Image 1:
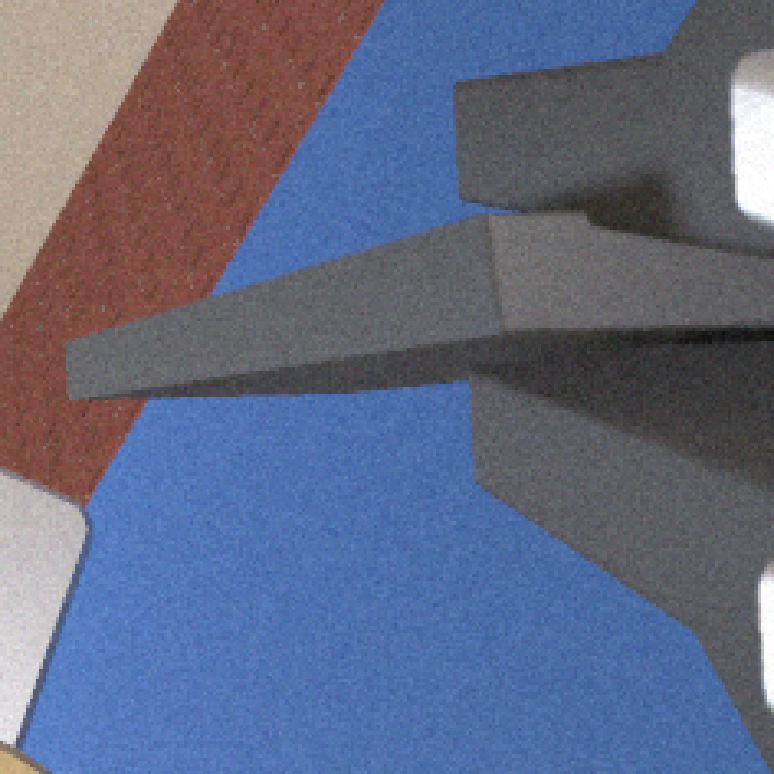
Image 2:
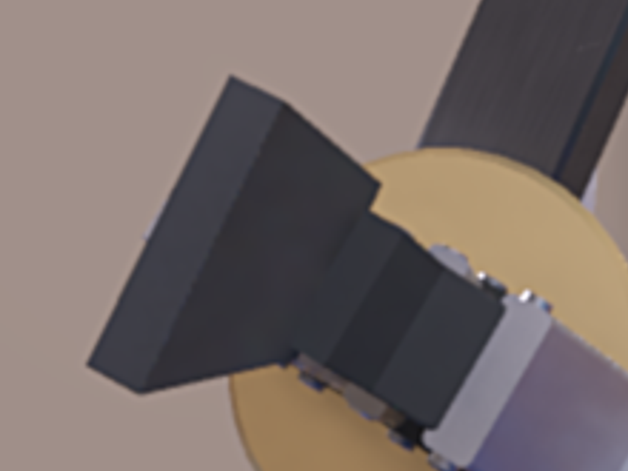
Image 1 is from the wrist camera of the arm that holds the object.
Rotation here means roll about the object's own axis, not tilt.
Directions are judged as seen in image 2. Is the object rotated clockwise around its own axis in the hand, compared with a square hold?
No
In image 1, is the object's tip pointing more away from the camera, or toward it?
Away
